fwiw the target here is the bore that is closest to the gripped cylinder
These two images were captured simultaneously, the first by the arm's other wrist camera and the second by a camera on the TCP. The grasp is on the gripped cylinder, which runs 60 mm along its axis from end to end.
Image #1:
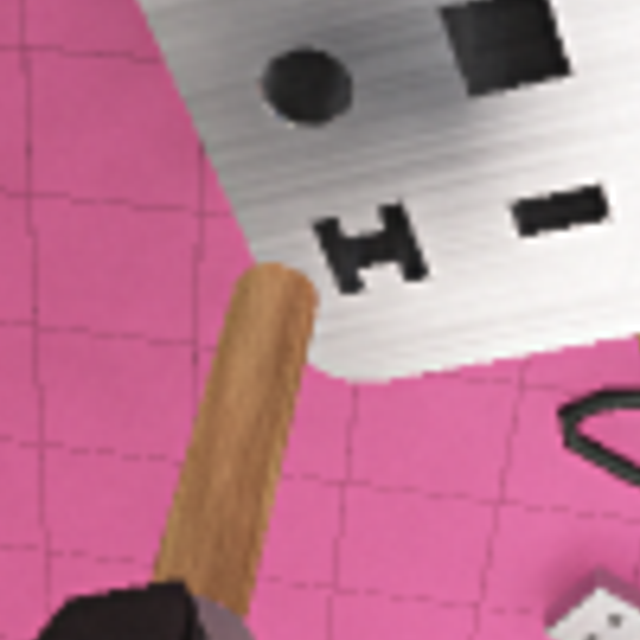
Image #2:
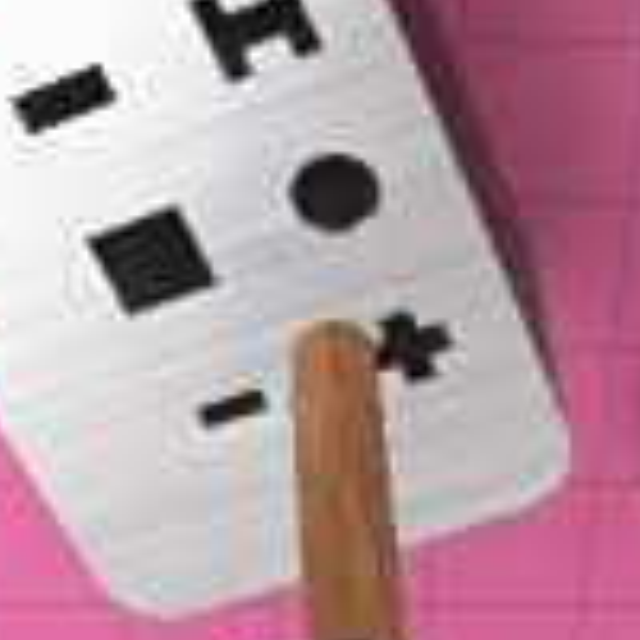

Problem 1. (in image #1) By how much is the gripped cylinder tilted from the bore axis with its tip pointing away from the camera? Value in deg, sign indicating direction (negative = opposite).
1
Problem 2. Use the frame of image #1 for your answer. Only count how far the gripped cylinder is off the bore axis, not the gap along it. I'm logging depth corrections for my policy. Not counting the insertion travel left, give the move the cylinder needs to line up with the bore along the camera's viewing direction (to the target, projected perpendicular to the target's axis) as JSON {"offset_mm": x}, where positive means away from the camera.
{"offset_mm": -1.6}
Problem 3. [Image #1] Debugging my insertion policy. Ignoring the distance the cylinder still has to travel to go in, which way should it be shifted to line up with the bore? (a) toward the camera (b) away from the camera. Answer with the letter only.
a
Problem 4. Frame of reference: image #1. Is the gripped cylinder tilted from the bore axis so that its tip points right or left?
right
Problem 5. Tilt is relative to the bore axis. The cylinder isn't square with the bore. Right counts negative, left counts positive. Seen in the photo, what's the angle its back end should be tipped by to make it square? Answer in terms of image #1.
-2°
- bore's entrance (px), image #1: (306,88)
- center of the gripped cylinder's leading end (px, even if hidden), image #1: (277,291)
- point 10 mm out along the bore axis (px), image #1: (294,148)
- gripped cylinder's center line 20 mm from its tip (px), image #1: (235,456)
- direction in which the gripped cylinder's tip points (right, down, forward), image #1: [0.20, -0.67, 0.72]
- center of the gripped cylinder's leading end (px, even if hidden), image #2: (332,348)
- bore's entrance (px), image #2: (335,194)
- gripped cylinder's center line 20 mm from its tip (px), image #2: (345,513)
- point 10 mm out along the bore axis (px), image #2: (337,250)
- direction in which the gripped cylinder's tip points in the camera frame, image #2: [-0.05, -0.67, 0.74]
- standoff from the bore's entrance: 27.9 mm
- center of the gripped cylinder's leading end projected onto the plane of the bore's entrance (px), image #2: (327,177)
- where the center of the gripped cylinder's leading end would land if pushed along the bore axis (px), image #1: (314,105)
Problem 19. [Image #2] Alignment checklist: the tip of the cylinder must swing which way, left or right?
right
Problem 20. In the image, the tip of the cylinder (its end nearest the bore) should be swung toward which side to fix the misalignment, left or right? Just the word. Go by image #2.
right
